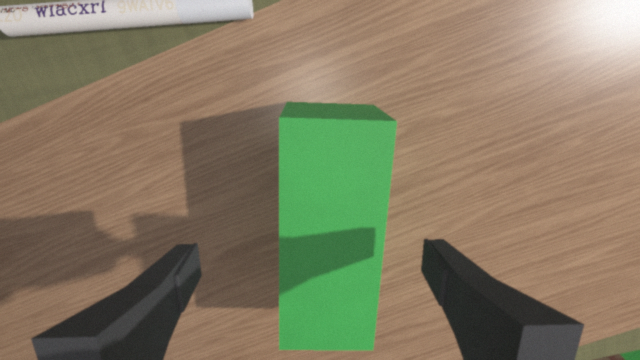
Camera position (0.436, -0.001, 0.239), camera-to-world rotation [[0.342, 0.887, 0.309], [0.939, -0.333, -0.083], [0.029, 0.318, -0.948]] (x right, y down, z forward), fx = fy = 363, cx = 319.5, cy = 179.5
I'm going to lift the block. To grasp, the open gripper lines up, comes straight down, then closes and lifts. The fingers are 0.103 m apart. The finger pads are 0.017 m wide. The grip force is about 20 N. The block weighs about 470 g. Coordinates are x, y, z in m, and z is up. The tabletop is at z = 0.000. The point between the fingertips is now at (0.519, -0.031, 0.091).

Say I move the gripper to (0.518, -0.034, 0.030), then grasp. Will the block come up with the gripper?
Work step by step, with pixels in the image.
Open fingertips: (223, 208) and (388, 206)
Their height above the table: 0.030 m
Way in: clear.
The fingers overlap it by 0.037 m from their tips.
Width at the pads: 0.056 m
Once gripped, the pads press on it head-on.
Weight: about 470 g
Center of mass: (328, 221), 0.009 m horizontally from the middle of where it's gripped
The pads can hold that.
Answer: Yes.
